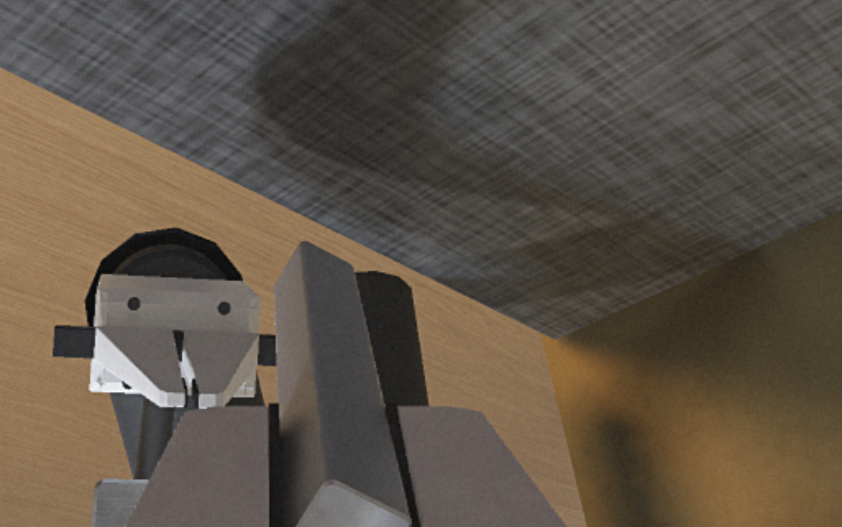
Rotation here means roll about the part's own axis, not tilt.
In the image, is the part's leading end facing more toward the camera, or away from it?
away

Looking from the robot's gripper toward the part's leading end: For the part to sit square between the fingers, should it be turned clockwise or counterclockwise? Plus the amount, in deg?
28.9 degrees counterclockwise
